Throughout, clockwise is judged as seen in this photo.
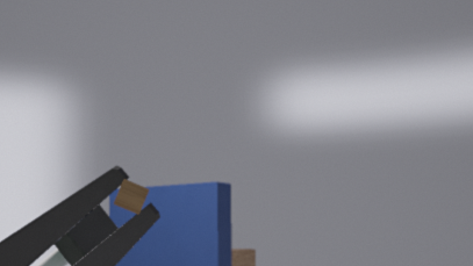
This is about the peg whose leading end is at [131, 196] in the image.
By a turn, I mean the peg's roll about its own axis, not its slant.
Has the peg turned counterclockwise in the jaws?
Yes
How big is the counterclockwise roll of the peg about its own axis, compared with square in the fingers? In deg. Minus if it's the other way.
27
